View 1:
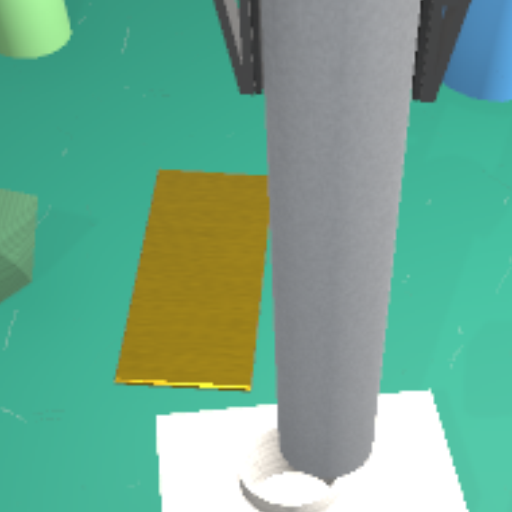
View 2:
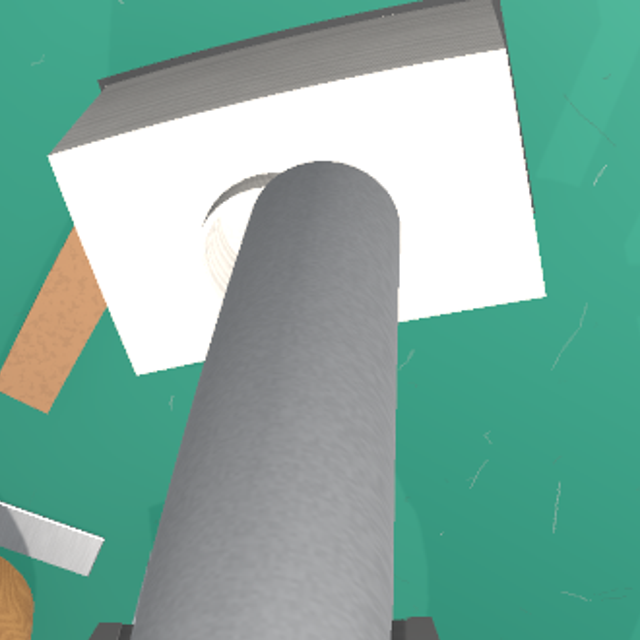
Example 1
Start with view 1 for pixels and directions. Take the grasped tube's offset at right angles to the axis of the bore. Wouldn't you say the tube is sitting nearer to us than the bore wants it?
No

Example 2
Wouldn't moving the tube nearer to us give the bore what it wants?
Yes

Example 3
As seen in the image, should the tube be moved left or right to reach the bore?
Left

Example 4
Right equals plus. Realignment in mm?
-11.0 mm
